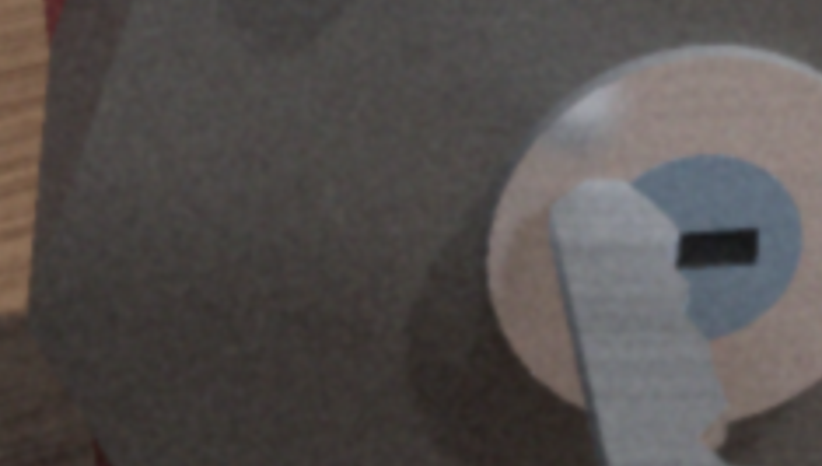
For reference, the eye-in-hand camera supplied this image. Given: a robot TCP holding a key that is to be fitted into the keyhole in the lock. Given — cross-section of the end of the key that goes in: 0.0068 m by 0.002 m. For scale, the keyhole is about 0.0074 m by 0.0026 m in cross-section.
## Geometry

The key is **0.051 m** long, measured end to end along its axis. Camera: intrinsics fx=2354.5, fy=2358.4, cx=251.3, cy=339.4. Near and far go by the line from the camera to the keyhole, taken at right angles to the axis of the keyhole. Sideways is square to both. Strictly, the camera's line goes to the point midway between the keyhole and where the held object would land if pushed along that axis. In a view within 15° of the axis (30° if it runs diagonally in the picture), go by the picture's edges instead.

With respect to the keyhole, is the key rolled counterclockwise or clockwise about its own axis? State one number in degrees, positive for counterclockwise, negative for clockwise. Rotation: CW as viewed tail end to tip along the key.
-3
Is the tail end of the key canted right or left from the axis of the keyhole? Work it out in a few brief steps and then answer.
Tip at (603, 195)
20 mm back along its center line: (652, 383)
If it were straight, that would be at (669, 374)
The difference has a component of 19.1 px left
At about 20.18 px/mm, that's 19.1 / 20.18 = 0.9 mm
Its tail end leans asin(0.9 / 20) = 3° that way, so its tip points right
So: Left
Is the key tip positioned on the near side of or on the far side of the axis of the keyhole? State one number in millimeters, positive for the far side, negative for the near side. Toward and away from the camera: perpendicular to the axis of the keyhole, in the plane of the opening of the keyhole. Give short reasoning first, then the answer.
Tip at (603, 195), keyhole at (696, 250)
Gap along the axis ≈ 3.9 mm
Pushed straight in, it lands at (591, 165)
Its miss has a component of 117.8 px to the near side
Scale that way ≈ 14.69 px/mm
Offset = 117.8 / 14.69 = 8.0 mm
So: -8.0
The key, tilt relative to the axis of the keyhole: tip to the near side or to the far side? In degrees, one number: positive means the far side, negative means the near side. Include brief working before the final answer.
If it were straight, the key would be seen about 29° from end-on
It's seen about 29° from end-on
Its tail end leans 29 - 29 = 0°
So: 0
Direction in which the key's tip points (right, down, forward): [0.00, -0.52, 0.85]
